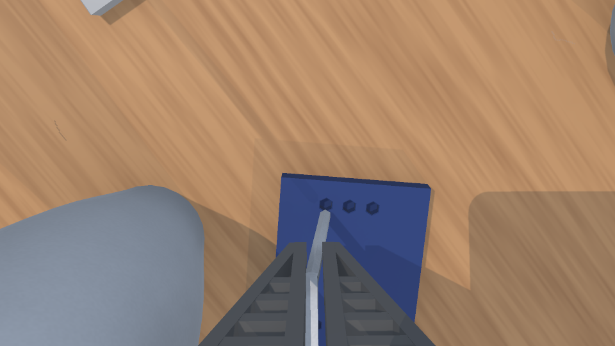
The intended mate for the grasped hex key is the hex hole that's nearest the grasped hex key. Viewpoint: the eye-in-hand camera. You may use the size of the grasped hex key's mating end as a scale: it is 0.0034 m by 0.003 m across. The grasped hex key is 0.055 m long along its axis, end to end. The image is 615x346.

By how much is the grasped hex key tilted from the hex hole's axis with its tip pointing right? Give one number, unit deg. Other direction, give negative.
+5

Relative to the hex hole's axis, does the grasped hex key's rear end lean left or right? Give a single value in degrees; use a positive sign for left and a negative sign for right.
+5

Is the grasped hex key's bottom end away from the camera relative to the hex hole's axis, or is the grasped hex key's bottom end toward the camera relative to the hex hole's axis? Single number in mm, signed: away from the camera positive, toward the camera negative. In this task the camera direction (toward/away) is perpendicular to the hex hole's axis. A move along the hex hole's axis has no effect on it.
+2.4

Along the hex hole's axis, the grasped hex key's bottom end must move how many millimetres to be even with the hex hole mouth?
2.5 mm

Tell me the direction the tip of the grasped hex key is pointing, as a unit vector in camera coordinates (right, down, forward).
[0.09, -0.21, 0.97]

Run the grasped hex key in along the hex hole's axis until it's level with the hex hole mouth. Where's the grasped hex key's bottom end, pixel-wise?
[325, 212]

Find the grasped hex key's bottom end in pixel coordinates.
[325, 214]

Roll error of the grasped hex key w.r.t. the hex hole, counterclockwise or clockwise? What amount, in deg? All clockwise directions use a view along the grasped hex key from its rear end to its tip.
Counterclockwise, 5 deg

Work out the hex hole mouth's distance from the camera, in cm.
18.9 cm

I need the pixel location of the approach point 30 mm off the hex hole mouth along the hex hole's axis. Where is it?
[328, 235]

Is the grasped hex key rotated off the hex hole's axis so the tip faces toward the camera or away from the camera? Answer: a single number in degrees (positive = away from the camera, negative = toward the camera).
+1

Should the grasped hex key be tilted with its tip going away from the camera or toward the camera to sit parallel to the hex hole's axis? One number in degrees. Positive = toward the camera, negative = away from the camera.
+1

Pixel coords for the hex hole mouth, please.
[325, 205]
